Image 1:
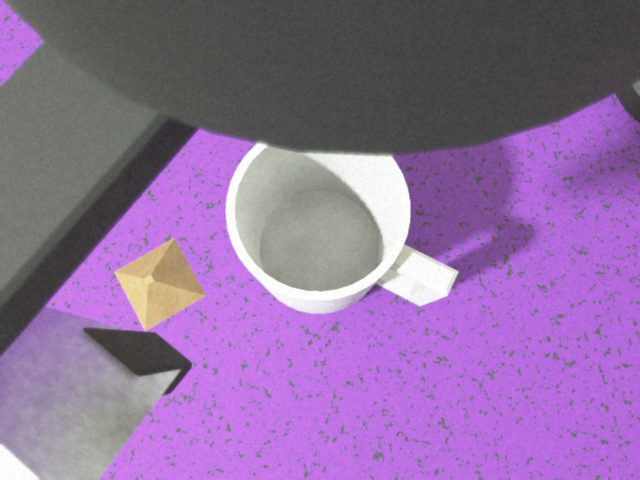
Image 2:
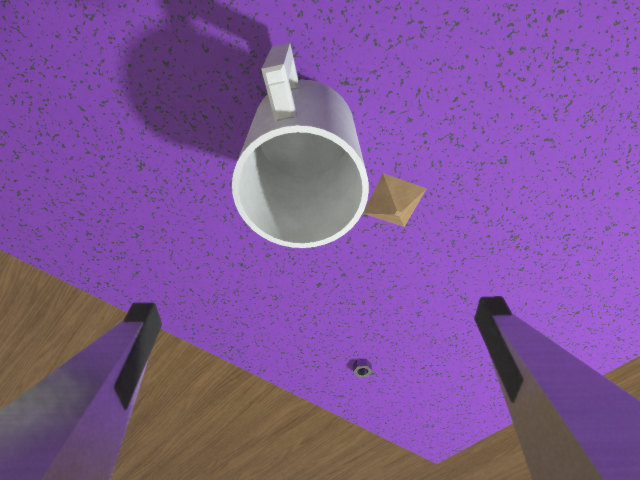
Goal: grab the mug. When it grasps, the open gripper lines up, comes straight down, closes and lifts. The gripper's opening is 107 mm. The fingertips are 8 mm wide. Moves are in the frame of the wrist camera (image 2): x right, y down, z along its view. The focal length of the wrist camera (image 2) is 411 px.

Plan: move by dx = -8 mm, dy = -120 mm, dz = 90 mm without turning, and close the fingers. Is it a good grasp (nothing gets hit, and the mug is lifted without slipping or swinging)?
Yes.

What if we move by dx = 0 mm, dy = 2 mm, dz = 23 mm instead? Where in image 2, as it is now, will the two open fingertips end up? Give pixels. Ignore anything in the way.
(182, 307) and (454, 302)

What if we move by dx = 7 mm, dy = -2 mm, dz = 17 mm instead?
(195, 300) and (477, 295)
